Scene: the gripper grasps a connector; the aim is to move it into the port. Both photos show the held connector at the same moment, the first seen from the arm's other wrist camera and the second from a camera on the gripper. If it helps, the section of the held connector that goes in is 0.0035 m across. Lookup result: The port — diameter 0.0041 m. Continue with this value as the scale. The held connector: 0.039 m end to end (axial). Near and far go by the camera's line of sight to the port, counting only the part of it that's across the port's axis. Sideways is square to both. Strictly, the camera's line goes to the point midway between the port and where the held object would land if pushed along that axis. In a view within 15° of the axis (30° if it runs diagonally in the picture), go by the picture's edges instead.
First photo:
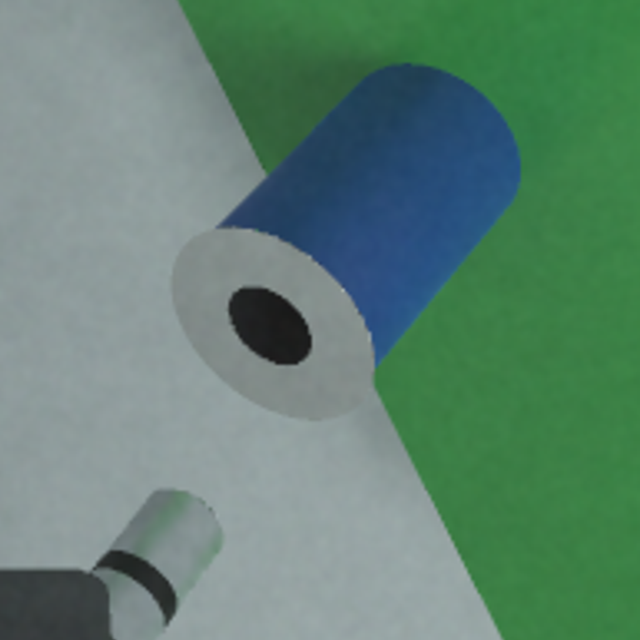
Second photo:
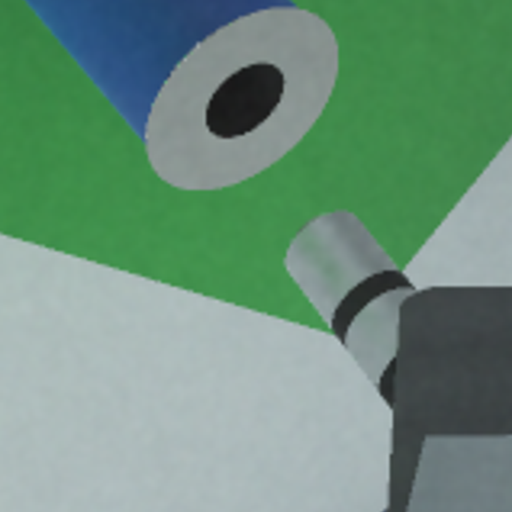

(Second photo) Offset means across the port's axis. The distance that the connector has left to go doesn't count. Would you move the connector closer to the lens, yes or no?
No

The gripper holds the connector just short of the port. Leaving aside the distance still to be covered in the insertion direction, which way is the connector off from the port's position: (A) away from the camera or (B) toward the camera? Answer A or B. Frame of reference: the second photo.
B

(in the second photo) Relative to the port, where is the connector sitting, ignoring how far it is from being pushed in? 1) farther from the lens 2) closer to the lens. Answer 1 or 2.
2

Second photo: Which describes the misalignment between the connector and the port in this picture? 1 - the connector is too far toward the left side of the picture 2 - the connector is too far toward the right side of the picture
1

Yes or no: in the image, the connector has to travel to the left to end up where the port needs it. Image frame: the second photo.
No

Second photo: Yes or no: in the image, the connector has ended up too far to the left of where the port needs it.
Yes

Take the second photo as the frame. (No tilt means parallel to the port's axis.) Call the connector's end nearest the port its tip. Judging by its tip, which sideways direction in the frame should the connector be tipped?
Left

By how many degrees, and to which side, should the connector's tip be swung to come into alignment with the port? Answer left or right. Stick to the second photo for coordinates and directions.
3 degrees, left

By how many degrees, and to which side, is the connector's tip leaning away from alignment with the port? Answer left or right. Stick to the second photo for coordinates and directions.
3 degrees, right
